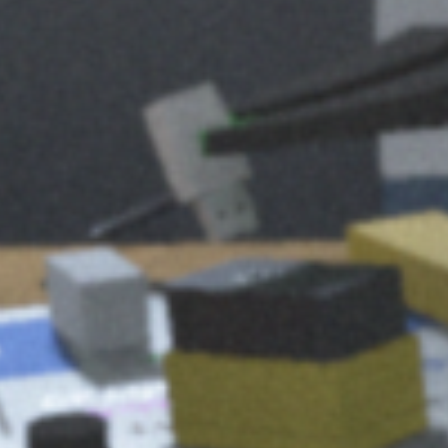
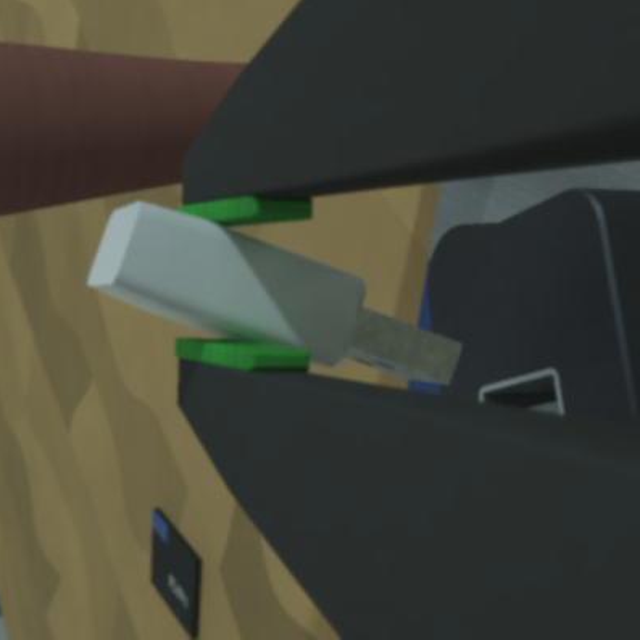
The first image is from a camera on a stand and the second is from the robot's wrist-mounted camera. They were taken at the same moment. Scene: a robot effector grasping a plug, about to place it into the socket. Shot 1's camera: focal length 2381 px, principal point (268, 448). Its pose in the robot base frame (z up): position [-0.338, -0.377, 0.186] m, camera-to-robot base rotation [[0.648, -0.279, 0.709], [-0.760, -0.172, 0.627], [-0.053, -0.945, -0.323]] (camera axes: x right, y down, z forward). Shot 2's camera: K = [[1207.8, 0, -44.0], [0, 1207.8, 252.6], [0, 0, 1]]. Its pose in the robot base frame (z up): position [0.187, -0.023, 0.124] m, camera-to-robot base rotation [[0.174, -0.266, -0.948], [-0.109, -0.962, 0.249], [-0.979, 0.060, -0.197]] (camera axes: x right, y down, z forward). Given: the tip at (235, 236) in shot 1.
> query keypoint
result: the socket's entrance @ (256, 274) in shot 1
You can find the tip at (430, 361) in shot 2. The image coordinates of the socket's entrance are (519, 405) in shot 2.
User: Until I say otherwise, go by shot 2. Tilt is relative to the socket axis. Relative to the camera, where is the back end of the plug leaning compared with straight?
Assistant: Away from the camera

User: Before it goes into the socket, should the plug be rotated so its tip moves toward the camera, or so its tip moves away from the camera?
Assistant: It should be rotated so its tip moves away from the camera.

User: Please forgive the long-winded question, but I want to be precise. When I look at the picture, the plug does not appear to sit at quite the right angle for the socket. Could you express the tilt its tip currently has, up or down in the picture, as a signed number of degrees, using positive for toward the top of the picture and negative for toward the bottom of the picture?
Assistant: -19°

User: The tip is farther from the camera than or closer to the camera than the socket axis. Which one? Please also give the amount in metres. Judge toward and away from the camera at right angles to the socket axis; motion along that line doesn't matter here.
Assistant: Farther, 0.0012 m

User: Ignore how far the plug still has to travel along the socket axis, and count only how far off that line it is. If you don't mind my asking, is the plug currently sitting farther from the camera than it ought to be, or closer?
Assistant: farther

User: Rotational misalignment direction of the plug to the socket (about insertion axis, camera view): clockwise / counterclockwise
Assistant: clockwise

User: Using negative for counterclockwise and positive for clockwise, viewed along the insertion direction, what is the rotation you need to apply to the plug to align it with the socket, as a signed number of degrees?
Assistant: -15°

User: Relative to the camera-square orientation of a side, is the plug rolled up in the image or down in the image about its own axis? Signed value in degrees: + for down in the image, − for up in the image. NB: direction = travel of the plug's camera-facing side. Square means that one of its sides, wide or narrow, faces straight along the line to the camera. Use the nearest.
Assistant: -6

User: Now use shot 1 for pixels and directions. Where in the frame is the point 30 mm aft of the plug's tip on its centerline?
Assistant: (187, 119)

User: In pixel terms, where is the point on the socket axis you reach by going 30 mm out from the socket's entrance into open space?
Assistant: (240, 149)

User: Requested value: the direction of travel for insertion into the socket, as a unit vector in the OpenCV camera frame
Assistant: [0.12, 0.96, 0.27]

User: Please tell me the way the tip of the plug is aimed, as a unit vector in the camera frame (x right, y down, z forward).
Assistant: [0.39, 0.92, 0.05]

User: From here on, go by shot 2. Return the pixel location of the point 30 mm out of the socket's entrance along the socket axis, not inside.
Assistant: (250, 404)

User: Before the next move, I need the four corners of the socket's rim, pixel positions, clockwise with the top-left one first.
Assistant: (482, 392), (554, 373), (561, 420), (488, 435)

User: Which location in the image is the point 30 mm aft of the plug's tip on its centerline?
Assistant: (164, 264)

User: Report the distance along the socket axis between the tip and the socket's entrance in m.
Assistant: 0.0093 m

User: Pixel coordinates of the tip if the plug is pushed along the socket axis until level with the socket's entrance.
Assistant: (511, 362)

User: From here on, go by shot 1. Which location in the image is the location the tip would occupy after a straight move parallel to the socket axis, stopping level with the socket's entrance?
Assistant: (240, 274)
